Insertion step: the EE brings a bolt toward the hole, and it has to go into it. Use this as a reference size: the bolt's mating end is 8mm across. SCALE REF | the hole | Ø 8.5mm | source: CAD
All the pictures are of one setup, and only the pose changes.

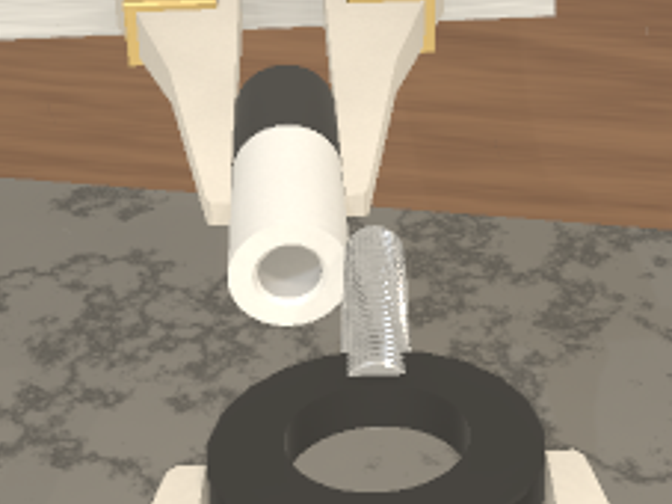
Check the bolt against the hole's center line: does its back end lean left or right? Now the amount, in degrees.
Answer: Left, 4°
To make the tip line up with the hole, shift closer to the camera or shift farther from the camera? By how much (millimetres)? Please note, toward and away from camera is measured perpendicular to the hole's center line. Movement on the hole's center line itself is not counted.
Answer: Farther, 2.9 mm
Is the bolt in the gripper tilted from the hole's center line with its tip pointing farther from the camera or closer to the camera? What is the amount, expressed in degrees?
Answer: Farther, 11°
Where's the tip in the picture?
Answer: [374, 252]
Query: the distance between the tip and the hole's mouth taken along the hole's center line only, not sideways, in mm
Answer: 0.9 mm

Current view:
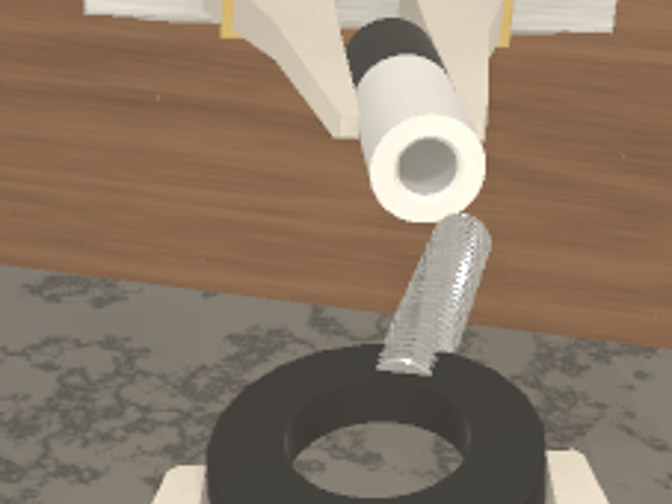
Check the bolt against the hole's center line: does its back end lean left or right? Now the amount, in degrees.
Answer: Left, 19°
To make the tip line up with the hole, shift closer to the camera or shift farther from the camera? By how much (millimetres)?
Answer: Closer, 4.8 mm
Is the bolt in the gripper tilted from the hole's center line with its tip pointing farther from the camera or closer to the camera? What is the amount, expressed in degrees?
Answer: Farther, 7°
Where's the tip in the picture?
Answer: [461, 239]
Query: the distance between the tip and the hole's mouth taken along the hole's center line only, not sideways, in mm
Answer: 12.9 mm

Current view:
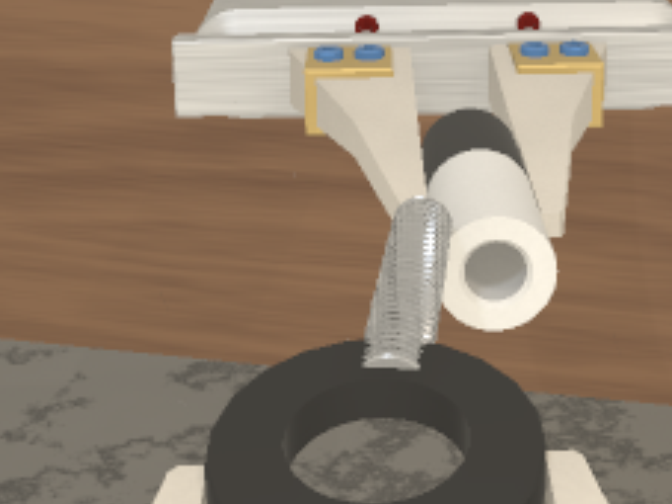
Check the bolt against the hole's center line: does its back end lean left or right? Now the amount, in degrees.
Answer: Left, 9°
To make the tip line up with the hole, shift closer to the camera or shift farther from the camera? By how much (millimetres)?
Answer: Farther, 9.6 mm
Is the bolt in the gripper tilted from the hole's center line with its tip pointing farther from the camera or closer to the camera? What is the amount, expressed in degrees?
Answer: Closer, 4°
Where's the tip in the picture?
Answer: [422, 221]
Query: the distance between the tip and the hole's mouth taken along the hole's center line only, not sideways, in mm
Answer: 0.8 mm

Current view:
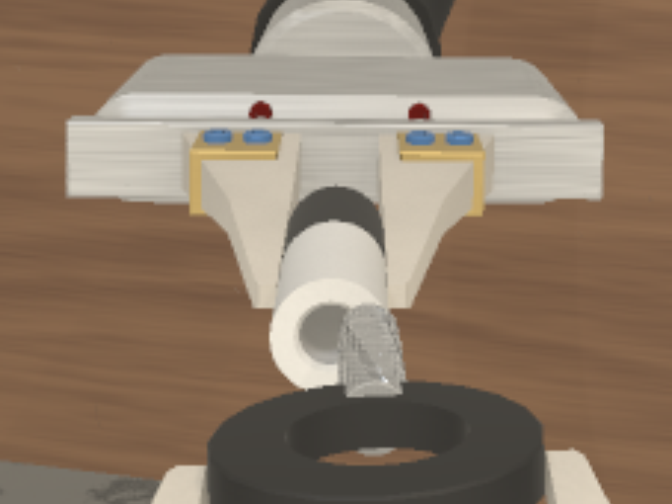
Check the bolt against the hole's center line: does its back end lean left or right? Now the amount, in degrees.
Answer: 0°
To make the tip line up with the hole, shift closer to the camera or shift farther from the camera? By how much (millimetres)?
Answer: Farther, 2.3 mm
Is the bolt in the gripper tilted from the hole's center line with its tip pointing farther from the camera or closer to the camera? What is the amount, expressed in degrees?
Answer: Farther, 8°
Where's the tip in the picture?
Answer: [368, 332]
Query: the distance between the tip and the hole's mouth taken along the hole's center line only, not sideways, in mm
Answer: 4.3 mm

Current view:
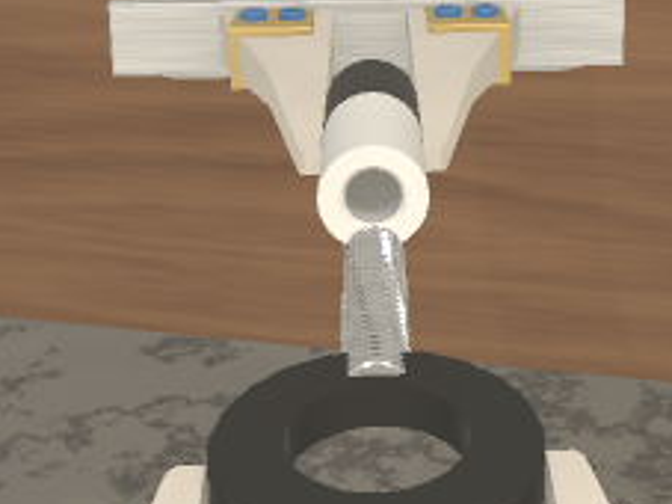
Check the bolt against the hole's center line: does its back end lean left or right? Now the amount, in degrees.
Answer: 0°
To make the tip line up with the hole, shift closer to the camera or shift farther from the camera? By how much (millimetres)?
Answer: 0.0 mm
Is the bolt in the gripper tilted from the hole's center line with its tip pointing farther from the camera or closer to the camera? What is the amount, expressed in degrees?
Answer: 0°
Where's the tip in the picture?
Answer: [374, 252]
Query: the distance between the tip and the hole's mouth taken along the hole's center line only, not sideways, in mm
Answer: 18.3 mm

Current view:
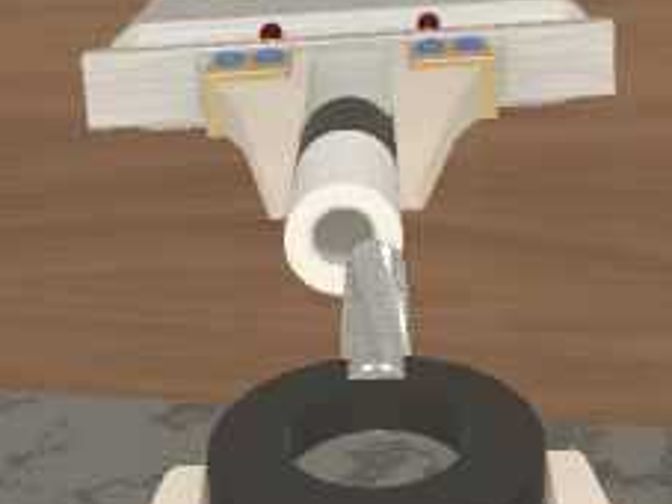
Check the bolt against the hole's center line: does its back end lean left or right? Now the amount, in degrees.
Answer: 0°
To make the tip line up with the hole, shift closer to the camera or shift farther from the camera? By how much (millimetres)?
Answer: Closer, 0.5 mm
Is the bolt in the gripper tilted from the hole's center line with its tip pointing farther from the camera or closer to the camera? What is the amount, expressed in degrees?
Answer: 0°
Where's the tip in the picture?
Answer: [375, 267]
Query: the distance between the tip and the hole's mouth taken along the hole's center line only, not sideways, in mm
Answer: 8.3 mm
